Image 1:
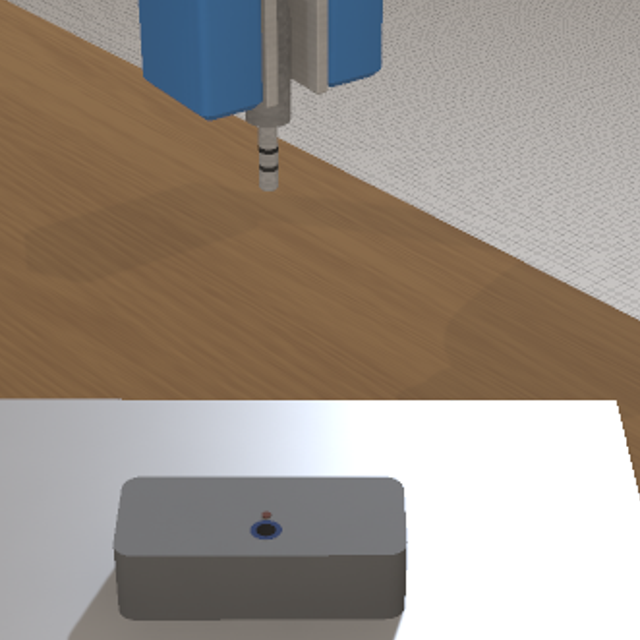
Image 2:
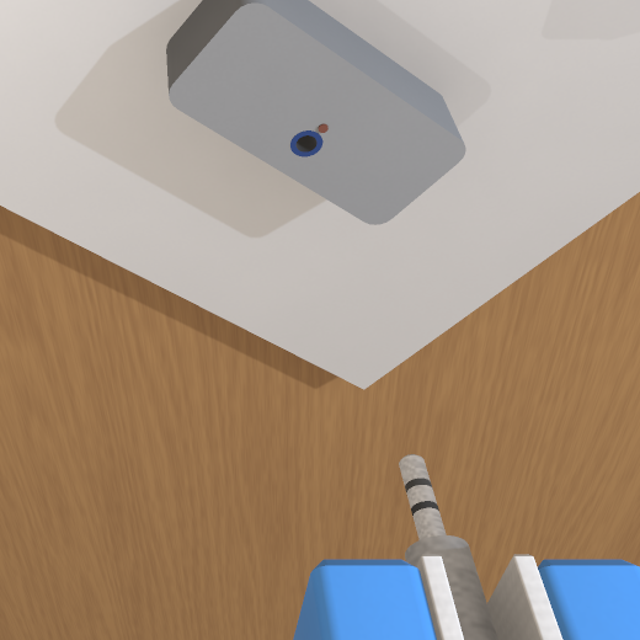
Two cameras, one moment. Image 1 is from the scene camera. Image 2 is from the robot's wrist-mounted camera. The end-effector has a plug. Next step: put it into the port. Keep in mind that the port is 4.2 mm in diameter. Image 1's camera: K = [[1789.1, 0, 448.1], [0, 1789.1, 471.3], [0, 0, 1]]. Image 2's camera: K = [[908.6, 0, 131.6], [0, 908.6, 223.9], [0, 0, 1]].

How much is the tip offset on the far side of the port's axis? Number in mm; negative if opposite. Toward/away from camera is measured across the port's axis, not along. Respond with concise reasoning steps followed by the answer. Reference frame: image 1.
Image 1: tip at (268, 188), port at (265, 530)
Image 2: tip at (410, 459), port at (306, 143)
Let g be the gap along the axis, d the offset away from image 1's camera, and s the offset to the right in image 1
s ≈ 1.9 mm
In image 1 it looks 62.9 mm out along the axis: 0.79 g + 0.61 d = 62.9
In image 2 it looks 46.6 mm out along the axis: 0.61 g - 0.5 d + 0.62 s = 46.6
Solving: g = 77.1 mm, d = 3.2 mm
So: 3.2

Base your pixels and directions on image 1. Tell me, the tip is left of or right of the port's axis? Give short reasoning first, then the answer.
Tip at (268, 188), port at (265, 530)
Gap along the axis ≈ 77.0 mm
Pushed straight in, it lands at (274, 520)
Its miss has a component of 9.1 px right
Scale that way ≈ 4.81 px/mm
Offset = 9.1 / 4.81 = 1.9 mm
So: right
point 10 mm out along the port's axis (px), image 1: (265, 491)
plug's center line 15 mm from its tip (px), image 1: (267, 113)
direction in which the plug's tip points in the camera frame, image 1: [-0.05, 0.82, 0.58]
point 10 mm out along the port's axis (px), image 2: (313, 173)
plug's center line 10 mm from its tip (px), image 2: (428, 523)
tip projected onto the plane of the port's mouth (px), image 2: (323, 137)
